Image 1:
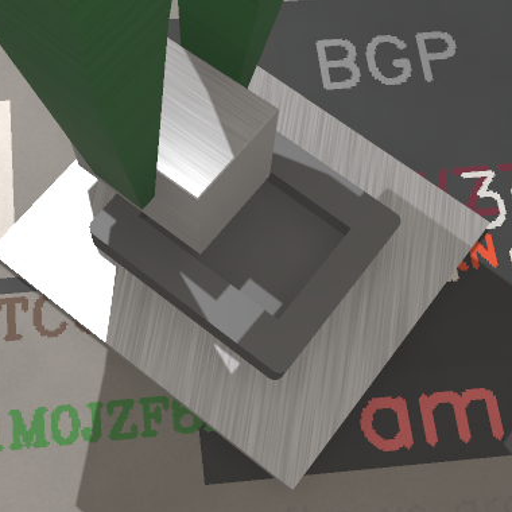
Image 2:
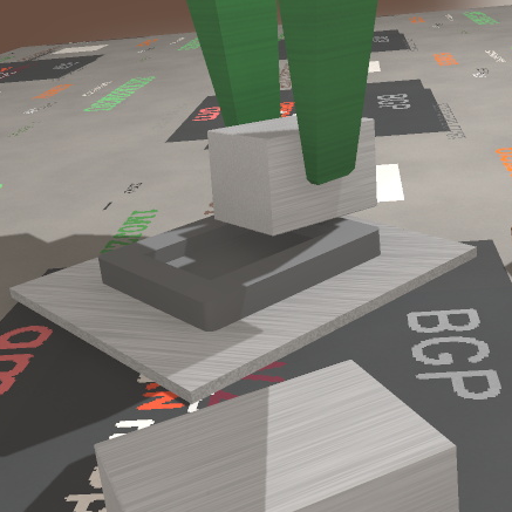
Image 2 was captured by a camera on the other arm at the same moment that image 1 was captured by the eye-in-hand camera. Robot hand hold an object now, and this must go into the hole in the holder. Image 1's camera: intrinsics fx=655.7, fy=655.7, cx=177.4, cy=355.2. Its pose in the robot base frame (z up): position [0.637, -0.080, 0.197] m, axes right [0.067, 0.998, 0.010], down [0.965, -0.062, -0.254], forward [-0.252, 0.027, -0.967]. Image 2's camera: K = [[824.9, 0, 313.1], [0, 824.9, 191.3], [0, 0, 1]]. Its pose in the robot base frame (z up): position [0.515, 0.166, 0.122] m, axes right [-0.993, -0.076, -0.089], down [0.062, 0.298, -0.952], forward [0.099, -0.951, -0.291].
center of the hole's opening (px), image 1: [244, 222]
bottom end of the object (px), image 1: [173, 171]
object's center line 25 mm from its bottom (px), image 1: [166, 110]
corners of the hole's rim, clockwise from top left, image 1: [213, 131], [351, 228], [278, 319], [138, 215]
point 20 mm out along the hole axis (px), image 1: [253, 183]
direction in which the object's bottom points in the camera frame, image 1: [0.06, 0.28, 0.96]
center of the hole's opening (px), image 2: [240, 241]
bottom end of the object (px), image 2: [296, 212]
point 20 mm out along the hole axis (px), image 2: [232, 175]
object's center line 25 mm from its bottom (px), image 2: [292, 132]
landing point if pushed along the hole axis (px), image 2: [297, 218]
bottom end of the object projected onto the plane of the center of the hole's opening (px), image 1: [173, 174]

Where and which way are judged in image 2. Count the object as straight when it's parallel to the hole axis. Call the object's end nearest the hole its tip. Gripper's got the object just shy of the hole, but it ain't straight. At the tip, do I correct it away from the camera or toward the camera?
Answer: Away

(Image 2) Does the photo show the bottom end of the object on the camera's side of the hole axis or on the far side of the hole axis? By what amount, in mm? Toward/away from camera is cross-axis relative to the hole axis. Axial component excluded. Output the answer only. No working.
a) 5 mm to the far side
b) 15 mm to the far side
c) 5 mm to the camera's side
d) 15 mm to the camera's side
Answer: b

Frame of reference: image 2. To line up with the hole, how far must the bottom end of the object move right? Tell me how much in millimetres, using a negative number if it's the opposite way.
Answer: -18

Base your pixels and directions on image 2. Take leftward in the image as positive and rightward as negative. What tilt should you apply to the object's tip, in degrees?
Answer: -2°

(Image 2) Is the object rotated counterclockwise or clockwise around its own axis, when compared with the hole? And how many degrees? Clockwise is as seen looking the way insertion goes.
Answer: clockwise, 1 degree
